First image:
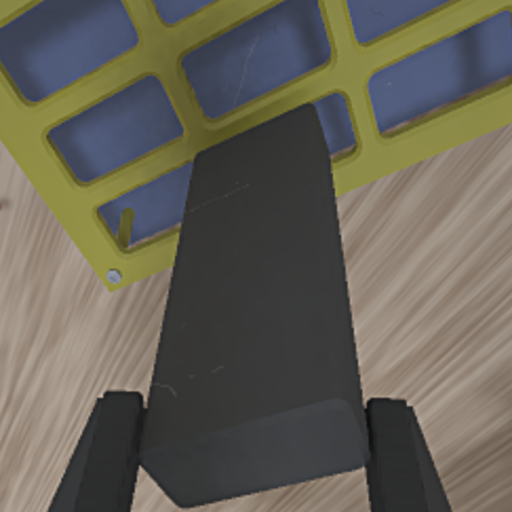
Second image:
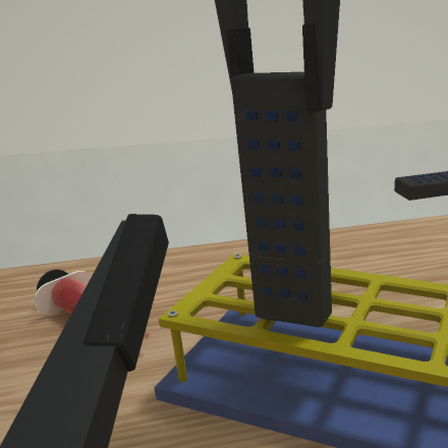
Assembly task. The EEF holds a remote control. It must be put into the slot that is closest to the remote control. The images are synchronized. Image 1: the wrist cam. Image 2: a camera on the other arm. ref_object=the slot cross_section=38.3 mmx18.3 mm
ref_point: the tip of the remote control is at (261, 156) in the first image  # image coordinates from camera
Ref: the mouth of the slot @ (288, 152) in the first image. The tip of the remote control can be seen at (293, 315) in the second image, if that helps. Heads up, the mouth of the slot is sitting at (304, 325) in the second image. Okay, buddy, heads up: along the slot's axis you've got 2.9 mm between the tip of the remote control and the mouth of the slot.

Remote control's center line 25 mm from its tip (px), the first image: (260, 198)
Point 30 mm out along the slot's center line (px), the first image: (295, 202)
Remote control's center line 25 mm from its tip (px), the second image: (290, 271)
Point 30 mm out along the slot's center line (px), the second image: (303, 273)
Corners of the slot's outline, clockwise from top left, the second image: (277, 310), (346, 323), (335, 342), (263, 328)
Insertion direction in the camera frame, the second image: [0.02, 0.88, 0.47]
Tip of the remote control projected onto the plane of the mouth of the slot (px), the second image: (293, 320)
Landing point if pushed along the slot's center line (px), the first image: (261, 152)
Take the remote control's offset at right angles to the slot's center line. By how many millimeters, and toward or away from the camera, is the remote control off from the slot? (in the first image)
1.3 mm toward the camera.
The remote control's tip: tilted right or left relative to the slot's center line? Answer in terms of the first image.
Right
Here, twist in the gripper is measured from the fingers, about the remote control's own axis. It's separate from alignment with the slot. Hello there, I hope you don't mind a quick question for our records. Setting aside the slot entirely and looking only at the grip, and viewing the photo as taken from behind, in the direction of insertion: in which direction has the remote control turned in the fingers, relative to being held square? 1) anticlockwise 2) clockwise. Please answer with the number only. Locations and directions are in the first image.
1
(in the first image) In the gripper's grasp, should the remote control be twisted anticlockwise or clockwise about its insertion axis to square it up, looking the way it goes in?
Clockwise
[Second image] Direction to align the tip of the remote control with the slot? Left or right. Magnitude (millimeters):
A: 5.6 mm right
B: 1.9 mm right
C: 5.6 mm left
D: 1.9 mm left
A
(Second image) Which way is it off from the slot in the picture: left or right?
Left
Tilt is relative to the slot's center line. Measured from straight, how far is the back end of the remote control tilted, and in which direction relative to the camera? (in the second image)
1.5°, away from the camera
